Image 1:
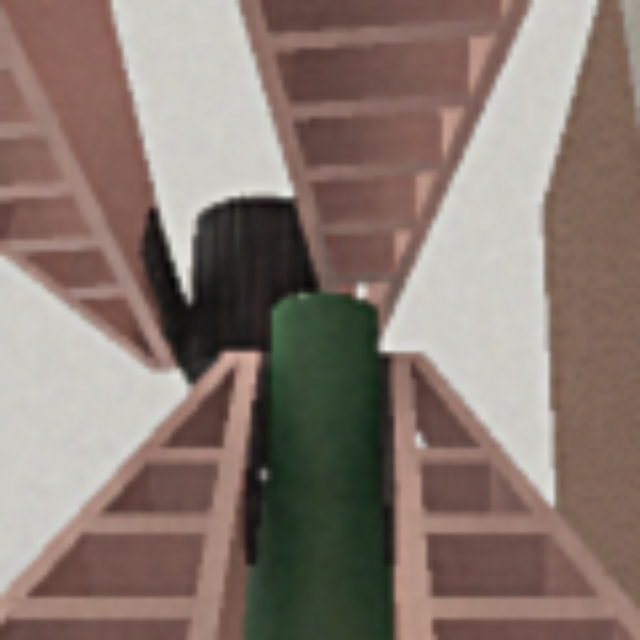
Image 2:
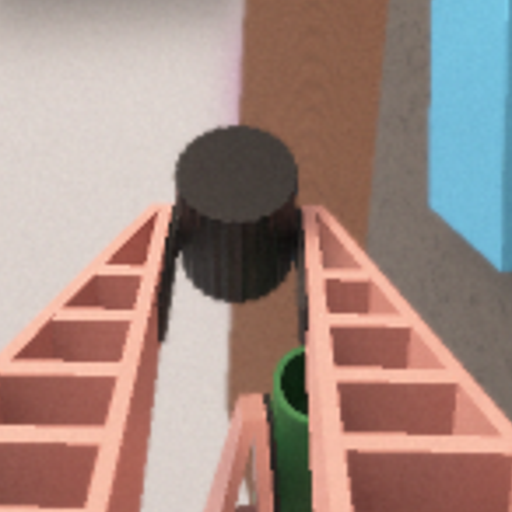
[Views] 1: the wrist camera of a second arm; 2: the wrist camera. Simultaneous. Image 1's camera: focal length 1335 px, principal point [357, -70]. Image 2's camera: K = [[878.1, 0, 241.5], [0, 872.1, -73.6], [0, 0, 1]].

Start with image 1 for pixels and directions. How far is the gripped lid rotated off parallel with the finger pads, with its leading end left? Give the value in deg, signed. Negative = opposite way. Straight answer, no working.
0
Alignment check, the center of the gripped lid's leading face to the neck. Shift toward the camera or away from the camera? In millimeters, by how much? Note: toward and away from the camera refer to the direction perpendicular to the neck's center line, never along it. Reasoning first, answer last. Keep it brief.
Image 1: leading end at [258, 378], neck at [326, 311]
Image 2: leading end at [237, 251], neck at [313, 382]
Let g be the gap along the axis, d the offset away from image 1's camera, and s the offset to the right in image 1
s ≈ -6.9 mm
In image 1 it looks -7.3 mm out along the axis: 0.93 g - 0.36 d - 0.01 s = -7.3
In image 2 it looks 15.9 mm out along the axis: 0.47 g + 0.84 d + 0.27 s = 15.9
Solving: g = 0.2 mm, d = 21.0 mm
So: Toward, 21.0 mm
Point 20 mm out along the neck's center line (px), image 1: [328, 132]
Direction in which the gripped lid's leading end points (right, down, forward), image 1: [0.00, 0.80, -0.60]
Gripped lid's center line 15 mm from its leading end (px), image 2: [236, 186]
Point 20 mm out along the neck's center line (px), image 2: [321, 294]
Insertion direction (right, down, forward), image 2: [0.00, 0.82, 0.57]
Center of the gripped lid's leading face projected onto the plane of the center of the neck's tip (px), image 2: [237, 252]
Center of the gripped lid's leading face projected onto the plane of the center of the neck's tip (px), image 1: [258, 379]
